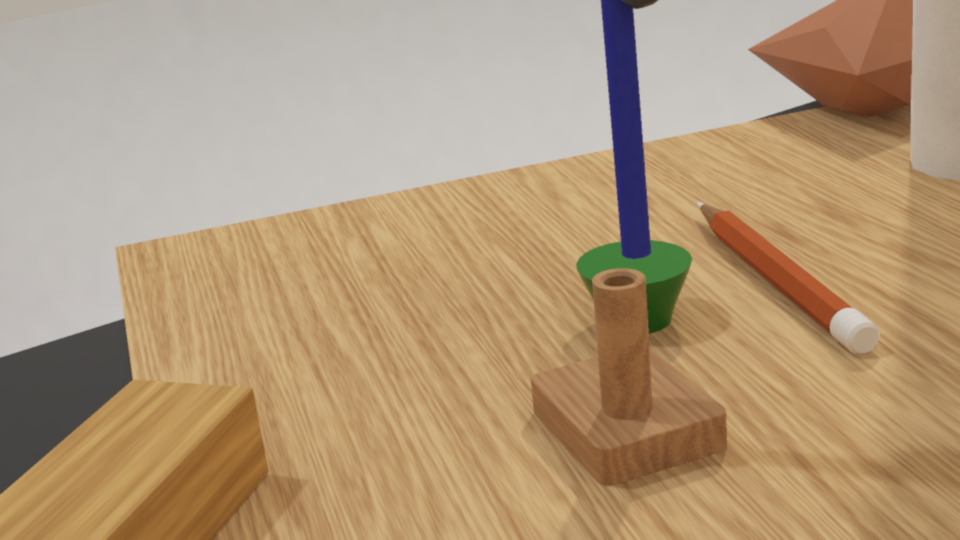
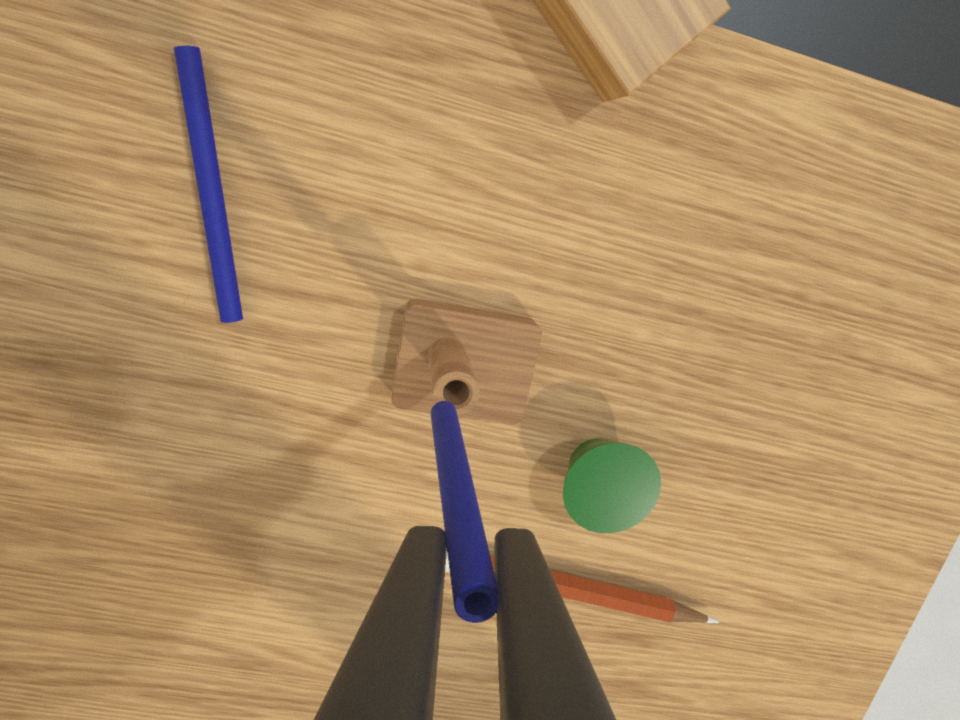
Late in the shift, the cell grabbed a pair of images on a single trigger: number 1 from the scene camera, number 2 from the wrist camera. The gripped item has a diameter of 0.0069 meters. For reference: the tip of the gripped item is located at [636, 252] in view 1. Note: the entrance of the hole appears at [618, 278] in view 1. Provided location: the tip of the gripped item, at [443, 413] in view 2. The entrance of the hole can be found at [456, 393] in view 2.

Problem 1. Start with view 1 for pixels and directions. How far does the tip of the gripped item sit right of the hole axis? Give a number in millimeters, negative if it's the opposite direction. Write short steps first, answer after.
Tip at [636, 252], hole at [618, 278]
Gap along the axis ≈ 7.1 mm
Pushed straight in, it lands at [638, 280]
Its miss has a component of 19.4 px right
Scale that way ≈ 4.24 px/mm
Offset = 19.4 / 4.24 = 4.6 mm
=> 4.6
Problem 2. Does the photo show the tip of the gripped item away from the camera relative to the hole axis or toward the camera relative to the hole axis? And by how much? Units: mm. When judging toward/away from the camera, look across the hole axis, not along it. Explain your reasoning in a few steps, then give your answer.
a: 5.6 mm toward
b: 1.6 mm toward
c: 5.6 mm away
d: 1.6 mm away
View 1: tip at [636, 252], hole at [618, 278]
View 2: tip at [443, 413], hole at [456, 393]
Let g be the gap along the axis, d the offset away from view 1's camera, and s the offset to the right in view 1
s ≈ 4.6 mm
In view 1 it looks 5.9 mm out along the axis: 0.92 g + 0.4 d = 5.9
In view 2 it looks -4.5 mm across the axis (right is positive): 0.66 d - 0.75 s = -4.5
Solving: g = 7.1 mm, d = -1.6 mm
=> b
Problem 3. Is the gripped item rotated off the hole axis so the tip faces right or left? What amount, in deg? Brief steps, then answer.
Tip at [636, 252]
50 mm back along its center line: [620, 43]
If it were straight, that would be at [623, 42]
The difference has a component of 3.9 px left
At about 4.59 px/mm, that's 3.9 / 4.59 = 0.8 mm
Its tail end leans asin(0.8 / 50) = 1° that way, so its tip points right
=> right, 1°
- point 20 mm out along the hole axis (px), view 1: [613, 200]
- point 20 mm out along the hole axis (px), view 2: [463, 422]
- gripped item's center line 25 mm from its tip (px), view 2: [450, 452]
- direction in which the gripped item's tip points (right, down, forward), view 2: [-0.10, -0.27, 0.96]
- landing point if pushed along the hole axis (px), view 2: [441, 403]
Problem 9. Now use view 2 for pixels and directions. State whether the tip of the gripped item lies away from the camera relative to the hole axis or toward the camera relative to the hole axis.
away
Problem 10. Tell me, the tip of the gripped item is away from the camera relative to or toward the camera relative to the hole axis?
away
